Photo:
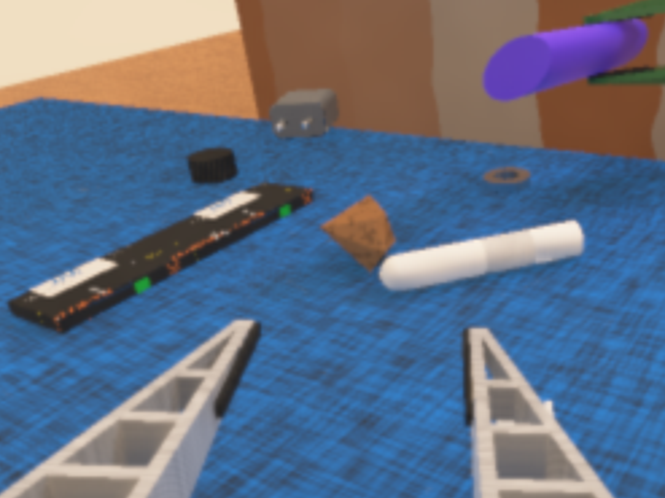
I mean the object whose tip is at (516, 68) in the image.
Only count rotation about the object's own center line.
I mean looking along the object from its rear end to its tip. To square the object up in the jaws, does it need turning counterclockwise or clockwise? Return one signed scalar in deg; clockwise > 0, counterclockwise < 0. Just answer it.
-26
